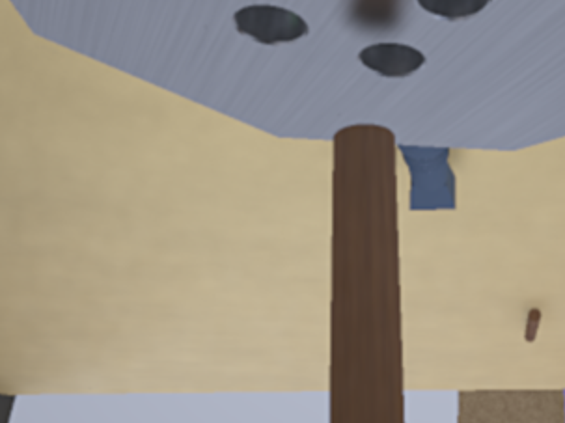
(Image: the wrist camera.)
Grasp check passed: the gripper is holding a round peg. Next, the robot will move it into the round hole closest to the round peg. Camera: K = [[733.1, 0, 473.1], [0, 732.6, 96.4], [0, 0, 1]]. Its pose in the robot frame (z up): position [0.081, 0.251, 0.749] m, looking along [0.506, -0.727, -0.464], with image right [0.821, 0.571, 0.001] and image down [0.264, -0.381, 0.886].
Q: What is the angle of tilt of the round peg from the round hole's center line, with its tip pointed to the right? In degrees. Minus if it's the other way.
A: -4.3
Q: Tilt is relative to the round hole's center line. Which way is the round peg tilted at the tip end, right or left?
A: Left
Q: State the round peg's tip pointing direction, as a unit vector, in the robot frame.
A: [-0.04, -0.08, -1.00]
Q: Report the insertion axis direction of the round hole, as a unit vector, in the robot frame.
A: [0.00, 0.00, -1.00]
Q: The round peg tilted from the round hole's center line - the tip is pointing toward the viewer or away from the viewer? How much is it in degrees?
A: 3.3 degrees away
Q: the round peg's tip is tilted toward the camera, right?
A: no
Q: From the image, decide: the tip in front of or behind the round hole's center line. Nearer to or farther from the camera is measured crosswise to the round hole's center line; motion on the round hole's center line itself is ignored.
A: behind
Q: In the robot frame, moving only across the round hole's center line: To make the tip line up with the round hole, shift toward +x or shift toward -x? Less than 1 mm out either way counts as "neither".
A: neither
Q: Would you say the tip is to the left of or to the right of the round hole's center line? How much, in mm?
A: 2.6 mm left
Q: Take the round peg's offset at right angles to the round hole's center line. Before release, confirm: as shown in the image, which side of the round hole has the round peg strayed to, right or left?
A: Left
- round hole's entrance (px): (391, 60)
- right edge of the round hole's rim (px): (423, 63)
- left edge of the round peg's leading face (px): (332, 138)
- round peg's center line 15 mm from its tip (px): (365, 263)
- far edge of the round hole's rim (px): (390, 76)
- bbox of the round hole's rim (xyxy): [359, 43, 423, 76]
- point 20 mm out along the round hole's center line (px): (382, 225)
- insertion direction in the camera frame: [0.00, -0.89, 0.46]
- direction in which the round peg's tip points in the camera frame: [-0.08, -0.86, 0.50]
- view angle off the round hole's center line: 59.7 degrees
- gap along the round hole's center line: 8.3 mm
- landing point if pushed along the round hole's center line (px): (368, 76)
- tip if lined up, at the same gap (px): (388, 124)
